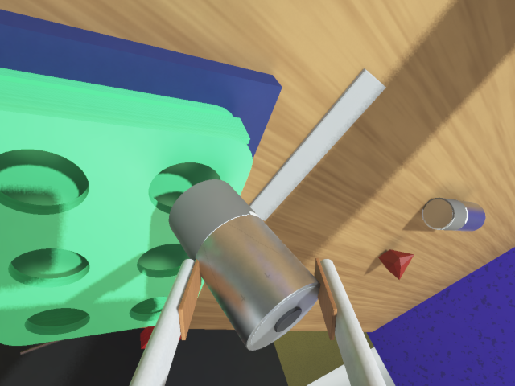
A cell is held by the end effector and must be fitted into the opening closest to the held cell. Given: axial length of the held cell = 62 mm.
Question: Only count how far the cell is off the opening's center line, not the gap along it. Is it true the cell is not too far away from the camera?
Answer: No

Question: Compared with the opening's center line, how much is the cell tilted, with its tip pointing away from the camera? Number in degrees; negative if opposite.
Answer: 1

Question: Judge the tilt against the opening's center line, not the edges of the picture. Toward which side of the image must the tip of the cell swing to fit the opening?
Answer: Right

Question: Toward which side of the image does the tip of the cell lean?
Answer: Left
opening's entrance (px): [186, 190]
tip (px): [202, 208]
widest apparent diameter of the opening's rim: 74 px
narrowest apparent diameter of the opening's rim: 52 px
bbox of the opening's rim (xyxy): [148, 162, 221, 214]
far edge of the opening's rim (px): [192, 213]
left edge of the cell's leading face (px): [169, 225]
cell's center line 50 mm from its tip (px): [267, 293]
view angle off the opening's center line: 44 degrees
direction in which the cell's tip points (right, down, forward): [-0.57, -0.59, 0.57]
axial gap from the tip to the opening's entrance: 12.6 mm
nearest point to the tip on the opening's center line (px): [190, 209]
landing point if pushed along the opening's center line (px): [198, 190]
